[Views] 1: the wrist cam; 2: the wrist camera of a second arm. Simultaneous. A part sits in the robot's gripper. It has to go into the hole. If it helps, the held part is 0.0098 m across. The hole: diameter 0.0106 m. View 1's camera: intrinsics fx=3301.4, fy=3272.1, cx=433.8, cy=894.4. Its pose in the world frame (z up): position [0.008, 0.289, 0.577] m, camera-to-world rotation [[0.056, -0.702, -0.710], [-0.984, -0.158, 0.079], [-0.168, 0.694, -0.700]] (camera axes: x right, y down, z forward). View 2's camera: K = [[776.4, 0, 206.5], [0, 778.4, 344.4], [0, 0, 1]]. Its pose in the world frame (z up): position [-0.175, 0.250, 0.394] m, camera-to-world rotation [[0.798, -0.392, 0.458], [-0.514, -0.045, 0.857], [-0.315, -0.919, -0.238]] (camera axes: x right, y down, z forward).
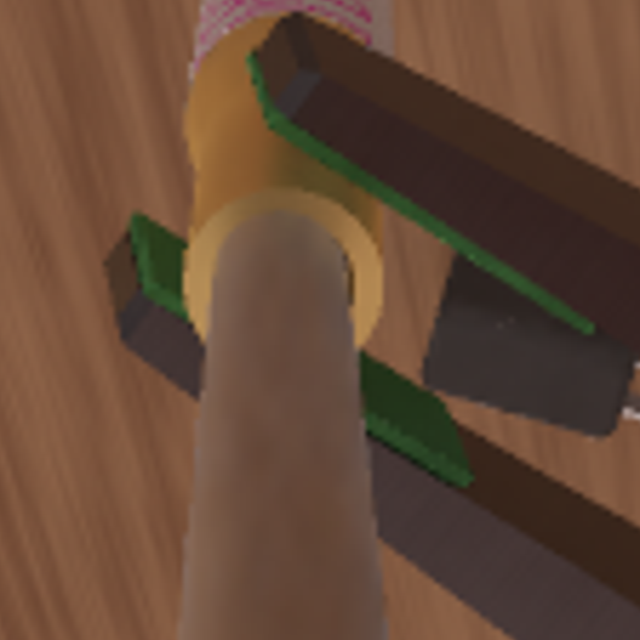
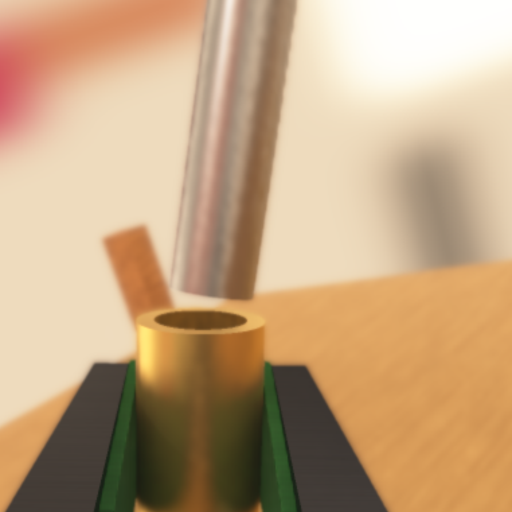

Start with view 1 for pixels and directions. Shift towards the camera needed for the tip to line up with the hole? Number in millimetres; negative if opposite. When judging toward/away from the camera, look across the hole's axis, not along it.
-2

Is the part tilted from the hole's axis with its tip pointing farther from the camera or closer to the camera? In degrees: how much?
Farther, 8.1 deg

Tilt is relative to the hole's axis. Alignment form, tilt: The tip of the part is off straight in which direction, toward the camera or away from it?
The tip is off straight by 8.1° away from the camera.

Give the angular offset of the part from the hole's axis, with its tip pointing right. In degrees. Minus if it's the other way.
-0.6

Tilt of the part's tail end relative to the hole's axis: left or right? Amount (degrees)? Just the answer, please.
Right, 0.6 deg
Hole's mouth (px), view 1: (283, 285)
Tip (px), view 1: (280, 277)
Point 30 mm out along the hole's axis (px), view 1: (276, 430)
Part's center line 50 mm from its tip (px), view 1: (281, 430)
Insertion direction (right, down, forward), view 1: [-0.02, -0.49, 0.87]
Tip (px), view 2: (211, 293)
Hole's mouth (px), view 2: (200, 319)
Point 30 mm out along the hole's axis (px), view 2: (204, 37)
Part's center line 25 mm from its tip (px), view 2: (243, 65)
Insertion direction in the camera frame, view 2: [-0.01, 0.97, 0.24]
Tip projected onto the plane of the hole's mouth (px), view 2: (210, 317)
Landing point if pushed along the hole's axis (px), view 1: (281, 265)

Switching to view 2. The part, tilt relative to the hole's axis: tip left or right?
Left

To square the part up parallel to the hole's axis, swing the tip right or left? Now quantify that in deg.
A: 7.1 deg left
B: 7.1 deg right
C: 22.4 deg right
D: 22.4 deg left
B
